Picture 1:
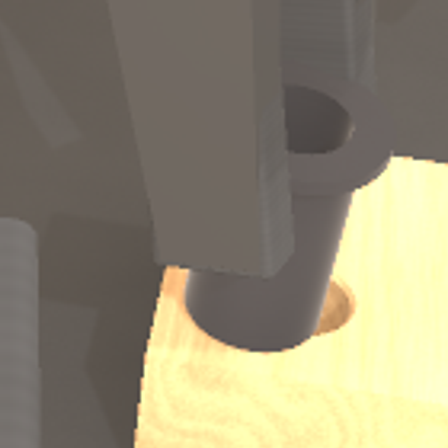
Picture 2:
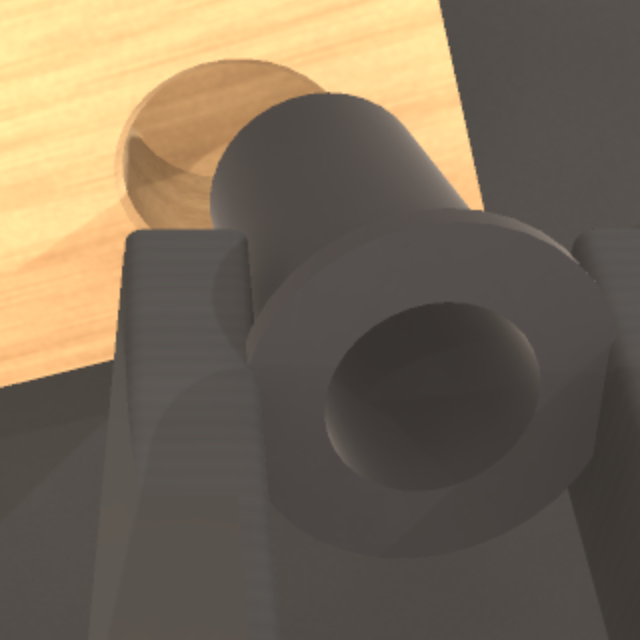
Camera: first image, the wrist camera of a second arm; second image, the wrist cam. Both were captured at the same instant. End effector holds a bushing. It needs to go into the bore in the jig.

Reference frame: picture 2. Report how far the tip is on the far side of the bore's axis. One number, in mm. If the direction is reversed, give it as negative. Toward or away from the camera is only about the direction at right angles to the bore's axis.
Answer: 2.9
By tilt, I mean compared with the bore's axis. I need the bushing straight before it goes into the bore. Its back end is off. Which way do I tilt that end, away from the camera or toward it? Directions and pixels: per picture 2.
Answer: Away from the camera.
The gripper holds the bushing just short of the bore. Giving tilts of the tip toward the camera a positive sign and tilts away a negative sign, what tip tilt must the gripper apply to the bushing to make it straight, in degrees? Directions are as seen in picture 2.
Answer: +5°
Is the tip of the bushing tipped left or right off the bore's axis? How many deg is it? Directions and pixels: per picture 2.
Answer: 8 degrees left
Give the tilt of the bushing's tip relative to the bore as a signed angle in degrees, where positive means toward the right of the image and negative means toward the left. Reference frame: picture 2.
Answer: -8°
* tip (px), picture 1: (251, 304)
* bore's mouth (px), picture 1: (281, 294)
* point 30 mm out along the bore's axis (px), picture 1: (312, 97)
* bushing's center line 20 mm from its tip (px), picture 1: (280, 188)
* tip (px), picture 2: (317, 195)
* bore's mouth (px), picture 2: (235, 169)
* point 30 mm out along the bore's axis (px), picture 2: (263, 397)
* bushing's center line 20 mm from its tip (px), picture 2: (384, 313)
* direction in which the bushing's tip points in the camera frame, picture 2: [-0.11, -0.40, 0.91]
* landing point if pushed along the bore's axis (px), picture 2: (315, 186)
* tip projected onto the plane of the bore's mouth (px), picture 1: (250, 314)
